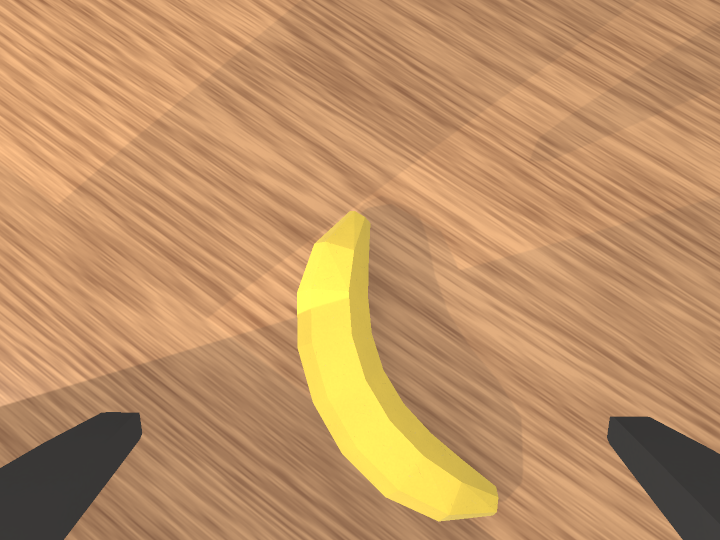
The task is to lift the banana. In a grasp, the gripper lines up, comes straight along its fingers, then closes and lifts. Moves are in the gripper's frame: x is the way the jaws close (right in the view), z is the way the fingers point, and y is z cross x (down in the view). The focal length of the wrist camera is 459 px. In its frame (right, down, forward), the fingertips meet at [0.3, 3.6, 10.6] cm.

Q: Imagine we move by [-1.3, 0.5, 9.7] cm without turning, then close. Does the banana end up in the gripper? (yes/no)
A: yes
